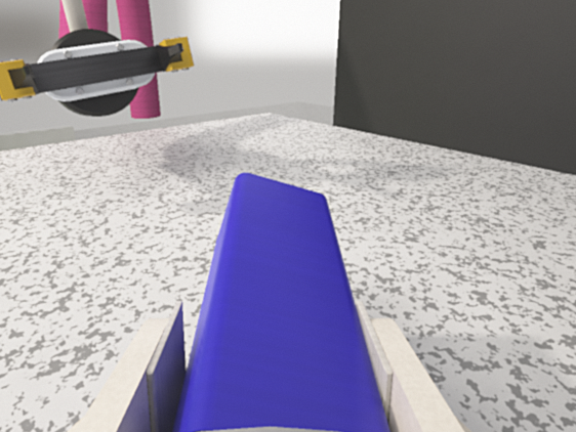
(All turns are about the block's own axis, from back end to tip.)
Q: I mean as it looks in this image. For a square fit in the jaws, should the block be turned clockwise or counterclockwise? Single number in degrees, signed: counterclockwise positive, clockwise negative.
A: 17
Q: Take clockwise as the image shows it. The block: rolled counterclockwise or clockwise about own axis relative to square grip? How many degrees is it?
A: Clockwise, 17°
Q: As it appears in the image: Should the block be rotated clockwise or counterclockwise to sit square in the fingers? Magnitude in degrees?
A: Counterclockwise, 17°
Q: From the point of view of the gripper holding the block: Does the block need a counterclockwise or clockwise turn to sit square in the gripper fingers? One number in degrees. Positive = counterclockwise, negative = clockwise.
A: 17
